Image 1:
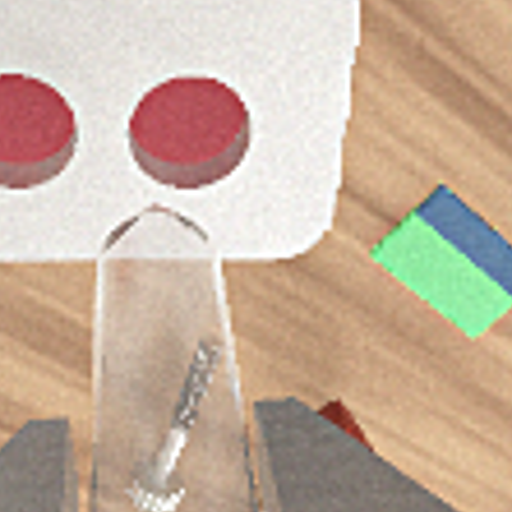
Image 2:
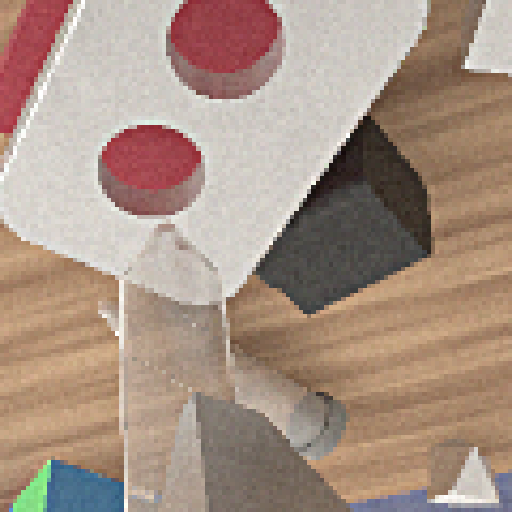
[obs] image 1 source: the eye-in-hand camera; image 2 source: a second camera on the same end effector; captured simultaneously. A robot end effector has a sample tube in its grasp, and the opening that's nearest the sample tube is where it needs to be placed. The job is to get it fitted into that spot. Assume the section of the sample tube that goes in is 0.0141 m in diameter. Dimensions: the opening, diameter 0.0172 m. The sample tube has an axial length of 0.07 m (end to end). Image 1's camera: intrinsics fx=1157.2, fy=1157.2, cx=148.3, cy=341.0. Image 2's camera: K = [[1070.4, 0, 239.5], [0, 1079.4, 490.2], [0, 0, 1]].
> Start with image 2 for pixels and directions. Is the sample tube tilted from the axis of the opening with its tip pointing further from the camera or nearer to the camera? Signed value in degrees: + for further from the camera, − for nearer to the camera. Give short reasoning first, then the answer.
If it were straight, the sample tube would be seen about 37° from end-on
It's seen about 37° from end-on
Its back end leans 37 - 37 = 0°
=> 0
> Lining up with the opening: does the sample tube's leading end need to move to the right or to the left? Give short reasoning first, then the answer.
Tip at (166, 232), opening at (151, 173)
Gap along the axis ≈ 22.3 mm
Pushed straight in, it lands at (165, 143)
Its miss has a component of 13.6 px to the right
Scale that way ≈ 6.38 px/mm
Offset = 13.6 / 6.38 = 2.1 mm
=> Left
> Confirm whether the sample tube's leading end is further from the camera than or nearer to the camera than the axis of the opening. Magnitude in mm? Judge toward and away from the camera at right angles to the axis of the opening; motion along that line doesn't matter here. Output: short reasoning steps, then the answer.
Image 2: tip at (166, 232), opening at (151, 173)
Image 1: tip at (155, 216), opening at (189, 133)
Let g be the gap along the axis, d the offset away from image 2's camera, and s the offset to the right in image 2
s ≈ 2.1 mm
In image 2 it looks 8.0 mm out along the axis: 0.56 g + 0.83 d - 0.01 s = 8.0
In image 1 it looks -5.8 mm across the axis (right is positive): 0.96 d - 0.28 s = -5.8
Solving: g = 22.4 mm, d = -5.4 mm
=> 5.4 mm nearer
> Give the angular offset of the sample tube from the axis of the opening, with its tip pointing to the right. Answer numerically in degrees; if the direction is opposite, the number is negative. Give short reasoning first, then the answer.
Tip at (166, 232)
30 mm back along its center line: (178, 383)
If it were straight, that would be at (168, 383)
The difference has a component of 9.3 px to the right
At about 8.06 px/mm, that's 9.3 / 8.06 = 1.2 mm
Its back end leans asin(1.2 / 30) = 2° that way, so its tip points to the left
=> -2
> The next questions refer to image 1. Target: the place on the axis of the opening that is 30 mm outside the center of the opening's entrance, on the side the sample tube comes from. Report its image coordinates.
(207, 245)
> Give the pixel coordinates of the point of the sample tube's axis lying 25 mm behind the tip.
(162, 327)
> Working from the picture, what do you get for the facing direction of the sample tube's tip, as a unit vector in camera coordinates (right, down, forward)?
[-0.02, -0.55, 0.83]
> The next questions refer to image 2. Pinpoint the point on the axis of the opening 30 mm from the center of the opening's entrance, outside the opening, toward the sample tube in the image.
(151, 298)
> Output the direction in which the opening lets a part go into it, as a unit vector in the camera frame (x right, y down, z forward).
[-0.05, -0.77, 0.64]
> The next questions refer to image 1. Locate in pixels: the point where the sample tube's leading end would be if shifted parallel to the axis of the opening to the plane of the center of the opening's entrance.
(147, 137)
